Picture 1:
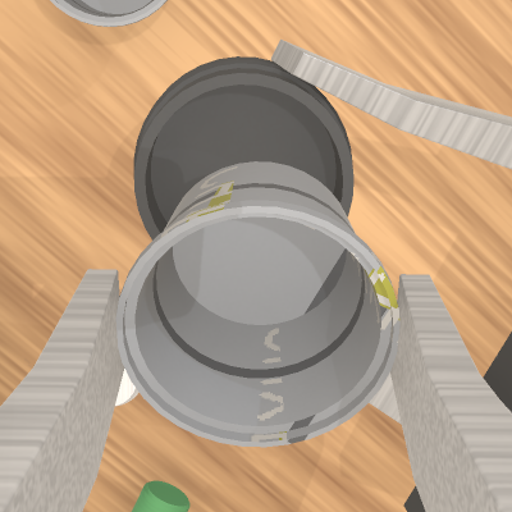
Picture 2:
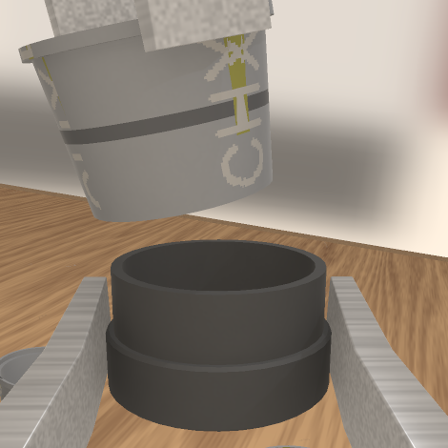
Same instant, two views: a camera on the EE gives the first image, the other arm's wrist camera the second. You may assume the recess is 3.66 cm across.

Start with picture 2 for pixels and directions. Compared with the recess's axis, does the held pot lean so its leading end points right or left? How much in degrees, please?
11 degrees right
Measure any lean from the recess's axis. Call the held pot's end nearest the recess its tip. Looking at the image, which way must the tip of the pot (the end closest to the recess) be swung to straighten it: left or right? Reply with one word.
left
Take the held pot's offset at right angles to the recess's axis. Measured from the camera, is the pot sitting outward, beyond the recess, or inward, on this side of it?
Inward
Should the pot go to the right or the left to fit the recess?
It should go to the right.
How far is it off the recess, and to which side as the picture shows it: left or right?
6.4 mm to the left
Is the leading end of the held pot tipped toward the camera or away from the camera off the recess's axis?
Away
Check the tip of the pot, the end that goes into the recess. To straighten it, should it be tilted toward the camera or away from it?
Toward the camera
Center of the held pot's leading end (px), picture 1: (259, 248)
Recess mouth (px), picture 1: (244, 185)
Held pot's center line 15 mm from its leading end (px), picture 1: (259, 291)
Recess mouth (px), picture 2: (219, 262)
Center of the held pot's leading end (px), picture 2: (183, 194)
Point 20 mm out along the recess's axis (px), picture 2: (218, 156)
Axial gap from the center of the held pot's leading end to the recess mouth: 14.0 mm
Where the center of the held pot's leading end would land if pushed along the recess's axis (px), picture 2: (184, 270)
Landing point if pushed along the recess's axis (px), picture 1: (257, 228)
